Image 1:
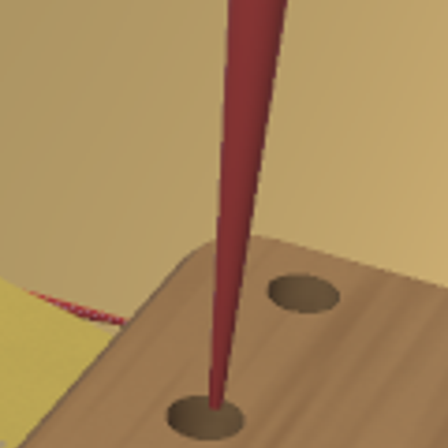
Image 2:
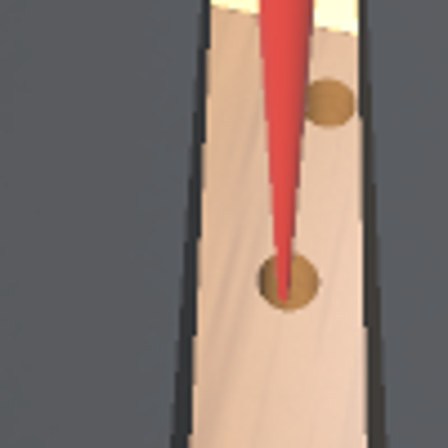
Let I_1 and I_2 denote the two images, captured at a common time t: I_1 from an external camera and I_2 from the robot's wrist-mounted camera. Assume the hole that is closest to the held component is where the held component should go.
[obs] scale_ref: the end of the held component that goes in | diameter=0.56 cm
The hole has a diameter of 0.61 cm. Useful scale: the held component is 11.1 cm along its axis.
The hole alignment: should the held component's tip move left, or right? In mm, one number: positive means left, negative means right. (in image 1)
0.7
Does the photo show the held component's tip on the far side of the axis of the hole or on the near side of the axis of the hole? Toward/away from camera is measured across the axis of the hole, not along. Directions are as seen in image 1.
Far side
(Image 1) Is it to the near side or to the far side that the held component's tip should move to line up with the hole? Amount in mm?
Near side, 1.6 mm
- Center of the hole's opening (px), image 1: [205, 417]
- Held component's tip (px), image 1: [215, 405]
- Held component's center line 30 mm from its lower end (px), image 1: [251, 59]
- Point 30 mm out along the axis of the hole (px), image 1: [239, 69]
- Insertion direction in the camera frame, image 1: [-0.08, 0.85, 0.51]
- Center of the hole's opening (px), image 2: [288, 281]
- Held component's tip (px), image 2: [283, 296]
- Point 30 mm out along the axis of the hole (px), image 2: [291, 85]
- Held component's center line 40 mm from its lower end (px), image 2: [285, 25]
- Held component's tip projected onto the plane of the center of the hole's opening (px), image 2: [283, 297]
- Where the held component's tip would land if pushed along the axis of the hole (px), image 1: [215, 407]
